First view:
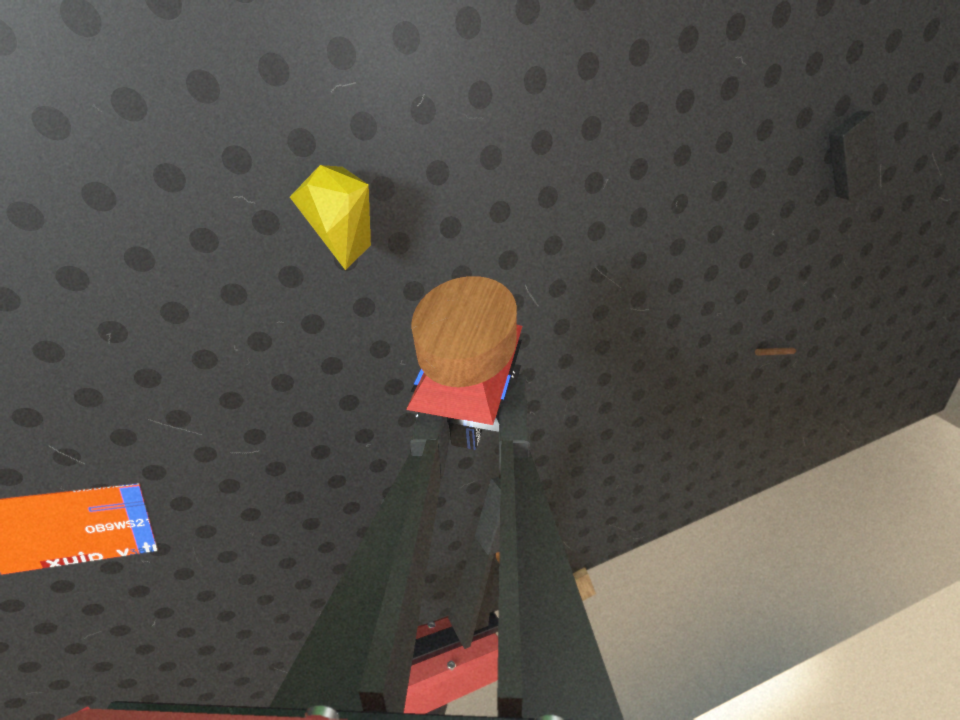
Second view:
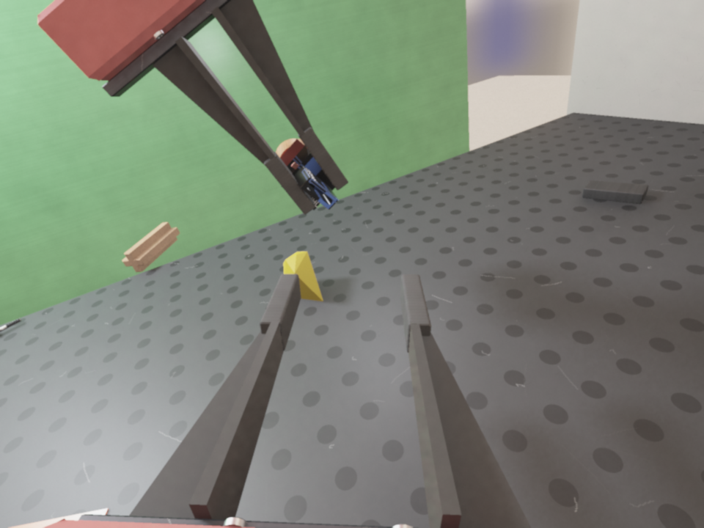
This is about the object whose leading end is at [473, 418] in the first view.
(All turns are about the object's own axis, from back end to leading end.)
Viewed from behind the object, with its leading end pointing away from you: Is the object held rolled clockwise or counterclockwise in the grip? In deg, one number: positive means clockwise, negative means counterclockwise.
12
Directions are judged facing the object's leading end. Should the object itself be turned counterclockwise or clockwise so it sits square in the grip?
clockwise
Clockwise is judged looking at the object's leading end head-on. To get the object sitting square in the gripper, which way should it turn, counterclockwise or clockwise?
clockwise
